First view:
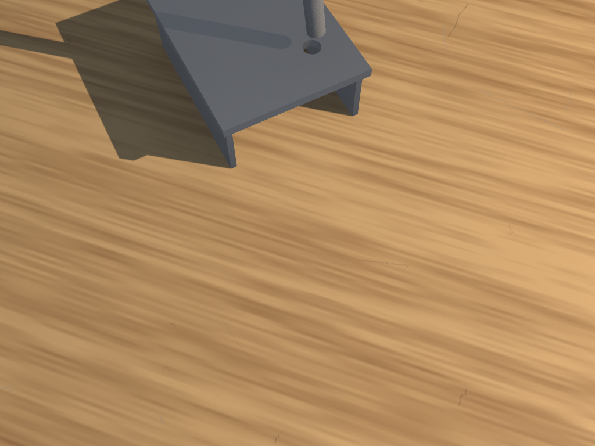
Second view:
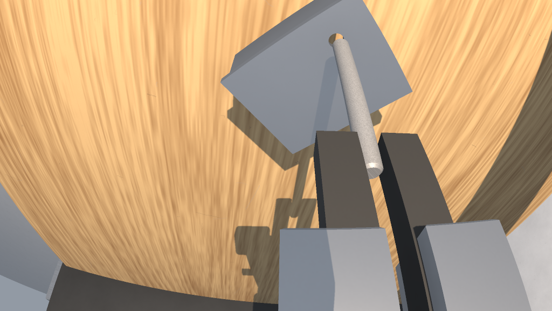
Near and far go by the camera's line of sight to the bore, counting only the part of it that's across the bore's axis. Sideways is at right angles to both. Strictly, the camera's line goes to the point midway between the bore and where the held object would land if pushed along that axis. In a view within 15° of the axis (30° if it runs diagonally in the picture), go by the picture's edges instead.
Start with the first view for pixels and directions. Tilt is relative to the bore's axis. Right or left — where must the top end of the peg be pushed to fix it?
It must be pushed to the right.
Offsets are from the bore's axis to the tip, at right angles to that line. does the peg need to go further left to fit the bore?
yes
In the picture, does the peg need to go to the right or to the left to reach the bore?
It needs to go to the left.
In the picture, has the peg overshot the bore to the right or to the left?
It has overshot to the right.
